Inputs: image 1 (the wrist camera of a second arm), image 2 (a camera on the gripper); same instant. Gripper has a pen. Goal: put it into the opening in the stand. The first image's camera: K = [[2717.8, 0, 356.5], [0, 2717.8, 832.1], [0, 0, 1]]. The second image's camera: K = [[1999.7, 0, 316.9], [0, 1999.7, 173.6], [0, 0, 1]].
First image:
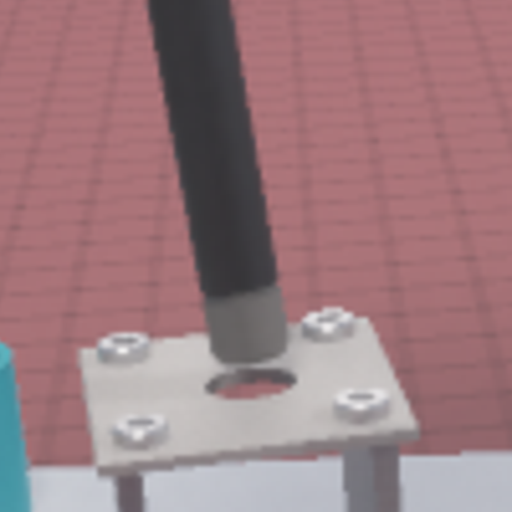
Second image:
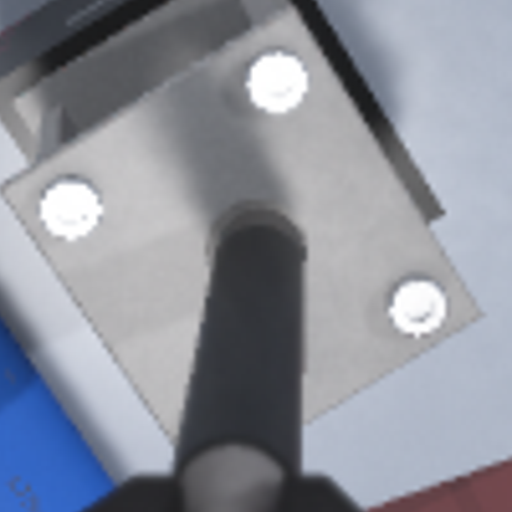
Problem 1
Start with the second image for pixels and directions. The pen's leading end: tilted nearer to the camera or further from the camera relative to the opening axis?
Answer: further
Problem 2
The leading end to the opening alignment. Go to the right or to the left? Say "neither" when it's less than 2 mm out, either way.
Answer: neither
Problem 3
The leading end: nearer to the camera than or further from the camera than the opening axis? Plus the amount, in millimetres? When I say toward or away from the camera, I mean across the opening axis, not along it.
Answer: nearer, 1 mm
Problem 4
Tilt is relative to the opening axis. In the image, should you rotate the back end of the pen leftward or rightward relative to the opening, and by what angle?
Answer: Rightward, 6°
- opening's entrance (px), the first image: (250, 383)
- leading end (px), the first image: (252, 357)
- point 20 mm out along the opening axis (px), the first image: (234, 215)
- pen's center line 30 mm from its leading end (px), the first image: (205, 97)
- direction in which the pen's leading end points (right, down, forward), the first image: [0.16, 0.90, 0.40]
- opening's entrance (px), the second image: (257, 248)
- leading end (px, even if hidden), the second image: (261, 249)
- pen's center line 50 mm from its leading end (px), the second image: (244, 402)
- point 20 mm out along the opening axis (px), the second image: (274, 307)
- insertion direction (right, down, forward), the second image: [-0.11, -0.24, 0.96]
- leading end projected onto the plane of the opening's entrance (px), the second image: (258, 242)
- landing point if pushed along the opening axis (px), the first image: (254, 381)
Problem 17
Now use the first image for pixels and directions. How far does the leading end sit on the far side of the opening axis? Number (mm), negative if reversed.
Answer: 1
